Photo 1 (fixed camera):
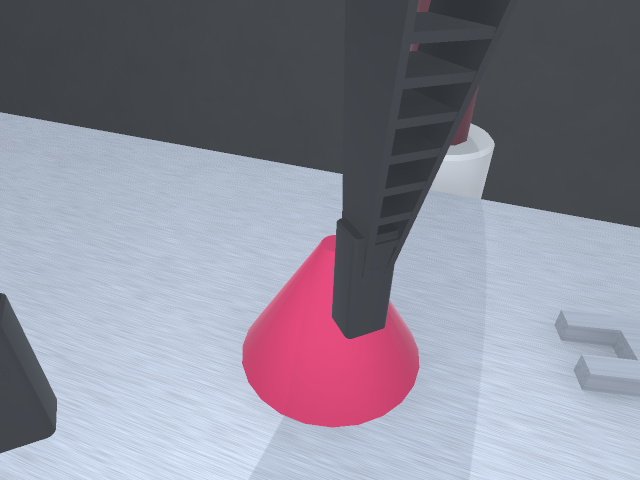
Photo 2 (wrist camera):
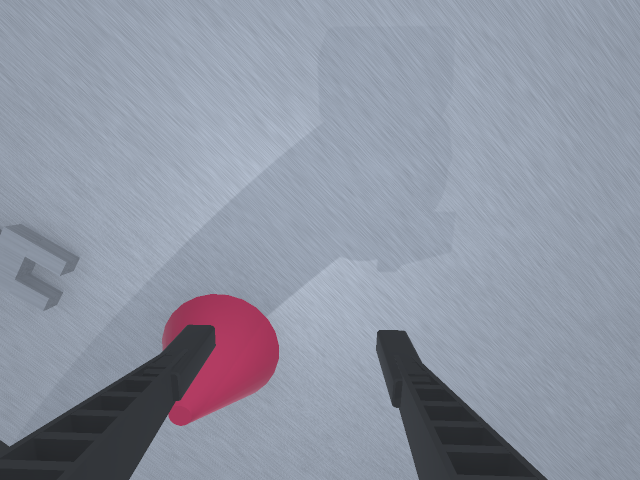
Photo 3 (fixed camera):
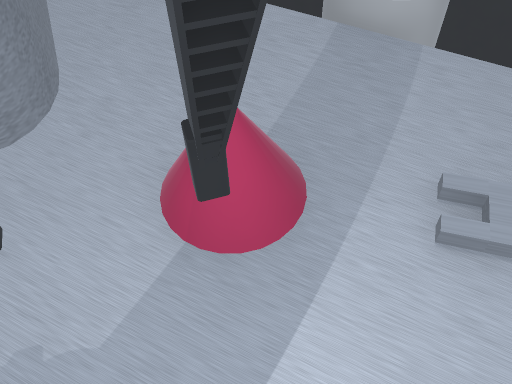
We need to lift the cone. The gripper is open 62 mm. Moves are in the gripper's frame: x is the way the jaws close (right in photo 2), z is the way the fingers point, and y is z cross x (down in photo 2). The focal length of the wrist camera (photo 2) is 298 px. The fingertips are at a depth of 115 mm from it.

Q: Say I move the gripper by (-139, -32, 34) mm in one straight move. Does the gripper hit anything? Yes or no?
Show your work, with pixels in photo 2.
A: Path of the gripper's tip: (295, 338) to (13, 232)
Height above the table: 61 mm to 27 mm
Nothing is in the way.
Answer: No

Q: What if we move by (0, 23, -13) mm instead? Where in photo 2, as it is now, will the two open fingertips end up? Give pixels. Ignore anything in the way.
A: (206, 412) and (378, 418)

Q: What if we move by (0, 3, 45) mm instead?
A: (246, 298) and (361, 301)
